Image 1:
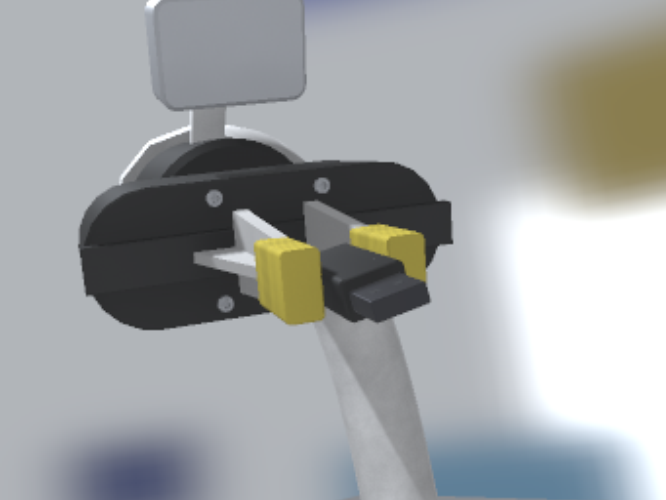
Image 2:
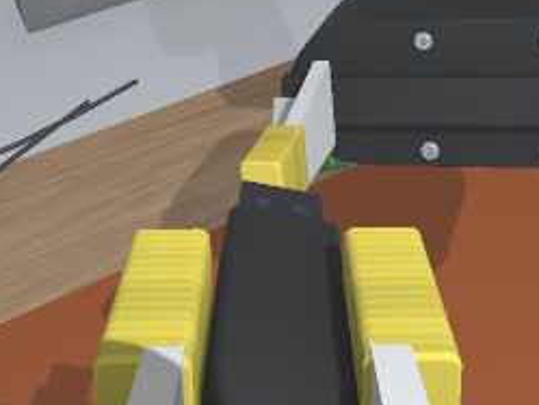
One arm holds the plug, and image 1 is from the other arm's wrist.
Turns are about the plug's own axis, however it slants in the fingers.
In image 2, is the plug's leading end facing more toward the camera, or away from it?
away

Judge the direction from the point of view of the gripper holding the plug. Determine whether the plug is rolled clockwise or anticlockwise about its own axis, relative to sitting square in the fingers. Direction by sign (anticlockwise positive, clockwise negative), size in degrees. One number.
-12
